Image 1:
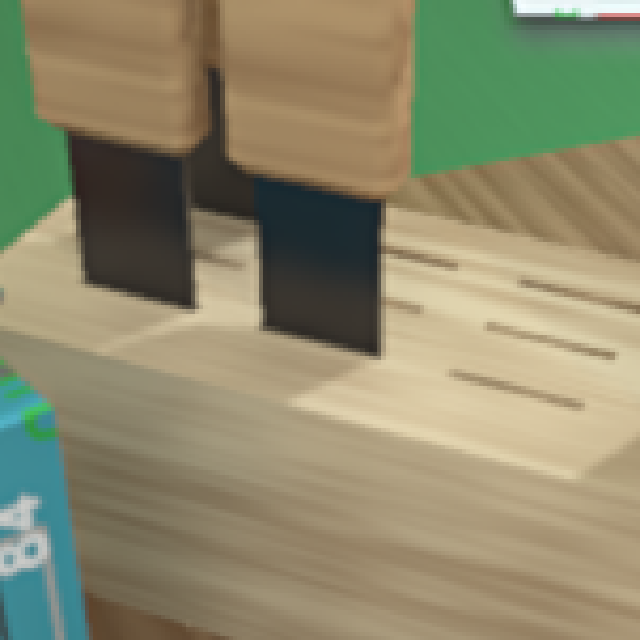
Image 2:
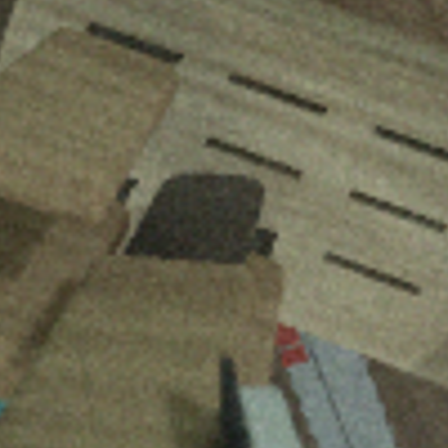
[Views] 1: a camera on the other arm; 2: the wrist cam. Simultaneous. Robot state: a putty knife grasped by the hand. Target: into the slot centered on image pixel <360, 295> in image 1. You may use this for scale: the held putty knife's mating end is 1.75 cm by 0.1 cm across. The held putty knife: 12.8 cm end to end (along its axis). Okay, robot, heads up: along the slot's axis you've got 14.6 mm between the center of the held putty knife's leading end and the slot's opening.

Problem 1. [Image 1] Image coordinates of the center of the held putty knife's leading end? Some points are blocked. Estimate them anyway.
[324, 193]
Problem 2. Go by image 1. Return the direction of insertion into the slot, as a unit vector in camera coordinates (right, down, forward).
[-0.01, 0.73, 0.69]
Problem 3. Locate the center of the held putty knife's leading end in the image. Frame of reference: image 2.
[218, 175]
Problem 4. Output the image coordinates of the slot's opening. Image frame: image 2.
[253, 158]
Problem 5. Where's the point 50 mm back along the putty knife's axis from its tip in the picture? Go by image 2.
[181, 266]
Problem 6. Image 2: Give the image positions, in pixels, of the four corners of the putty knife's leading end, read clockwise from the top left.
[186, 171], [251, 176], [251, 179], [186, 174]
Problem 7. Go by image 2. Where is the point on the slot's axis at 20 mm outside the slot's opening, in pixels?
[244, 187]
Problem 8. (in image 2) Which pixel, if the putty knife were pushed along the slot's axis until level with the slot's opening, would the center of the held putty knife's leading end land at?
[226, 154]
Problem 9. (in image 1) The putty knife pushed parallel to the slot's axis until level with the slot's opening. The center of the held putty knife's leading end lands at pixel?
[325, 291]
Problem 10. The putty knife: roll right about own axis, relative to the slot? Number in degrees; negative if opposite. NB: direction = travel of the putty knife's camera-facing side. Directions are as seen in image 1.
18
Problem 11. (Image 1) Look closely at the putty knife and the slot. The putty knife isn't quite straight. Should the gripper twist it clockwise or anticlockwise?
clockwise
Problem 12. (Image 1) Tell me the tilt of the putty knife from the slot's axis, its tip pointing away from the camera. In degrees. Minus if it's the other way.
0
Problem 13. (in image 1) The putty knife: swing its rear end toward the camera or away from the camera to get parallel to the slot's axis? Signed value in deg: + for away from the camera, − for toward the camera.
0
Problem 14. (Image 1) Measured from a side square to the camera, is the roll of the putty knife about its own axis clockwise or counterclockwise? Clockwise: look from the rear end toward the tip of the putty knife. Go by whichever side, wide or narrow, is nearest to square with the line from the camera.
Clockwise
